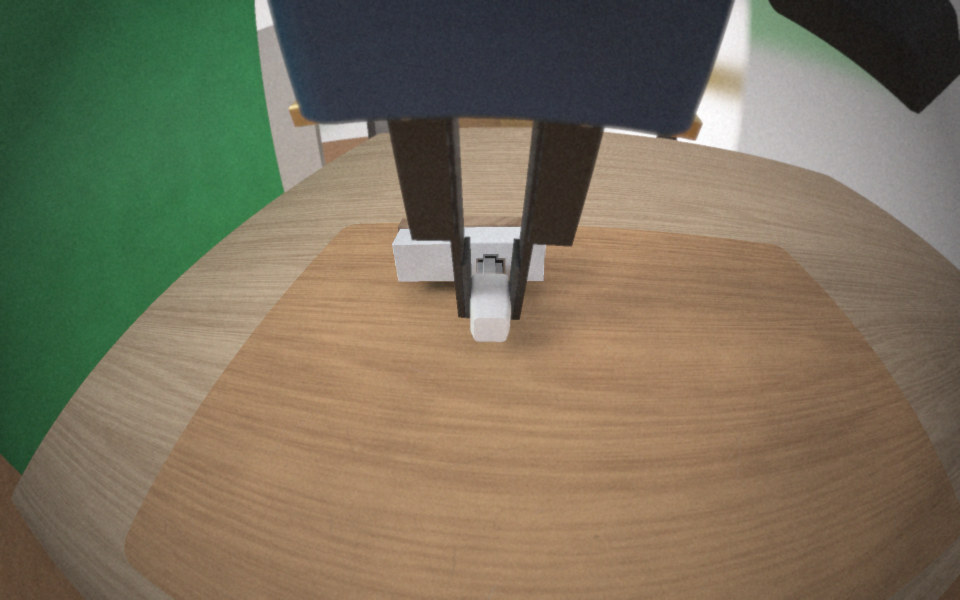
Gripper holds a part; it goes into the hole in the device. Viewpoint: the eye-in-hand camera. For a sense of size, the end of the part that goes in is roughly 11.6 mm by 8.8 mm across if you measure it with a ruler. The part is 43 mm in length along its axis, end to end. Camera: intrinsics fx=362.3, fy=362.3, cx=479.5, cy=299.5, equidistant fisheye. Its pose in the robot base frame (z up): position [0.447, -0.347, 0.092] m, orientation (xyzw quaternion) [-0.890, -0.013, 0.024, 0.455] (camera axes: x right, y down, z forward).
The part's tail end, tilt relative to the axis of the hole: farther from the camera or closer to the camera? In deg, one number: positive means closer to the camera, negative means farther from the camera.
-0.5

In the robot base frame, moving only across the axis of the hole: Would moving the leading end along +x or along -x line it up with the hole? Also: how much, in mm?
+x, 0.8 mm

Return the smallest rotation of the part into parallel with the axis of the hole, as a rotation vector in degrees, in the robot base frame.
[-1, 0, -2]

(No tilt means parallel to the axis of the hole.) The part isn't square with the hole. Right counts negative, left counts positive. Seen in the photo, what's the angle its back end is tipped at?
-2.2°

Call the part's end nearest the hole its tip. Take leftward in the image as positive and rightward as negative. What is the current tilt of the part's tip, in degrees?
2.2°

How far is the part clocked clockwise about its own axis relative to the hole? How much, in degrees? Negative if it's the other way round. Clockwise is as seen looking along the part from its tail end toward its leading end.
2.7

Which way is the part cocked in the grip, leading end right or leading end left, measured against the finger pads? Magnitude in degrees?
left, 2.2 deg

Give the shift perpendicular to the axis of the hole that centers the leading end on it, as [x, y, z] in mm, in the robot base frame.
[0.8, 0.0, -0.3]

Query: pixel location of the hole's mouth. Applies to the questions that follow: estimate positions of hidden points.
[490, 266]

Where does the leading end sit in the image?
[488, 268]

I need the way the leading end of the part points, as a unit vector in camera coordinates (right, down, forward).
[0.01, -0.59, 0.80]

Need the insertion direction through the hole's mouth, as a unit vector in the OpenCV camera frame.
[0.04, -0.59, 0.81]

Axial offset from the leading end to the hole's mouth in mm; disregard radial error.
2.7 mm

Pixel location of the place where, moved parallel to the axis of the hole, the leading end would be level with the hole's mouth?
[489, 265]

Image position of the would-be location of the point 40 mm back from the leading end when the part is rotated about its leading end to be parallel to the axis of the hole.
[486, 324]

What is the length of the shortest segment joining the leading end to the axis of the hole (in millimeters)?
0.8 mm
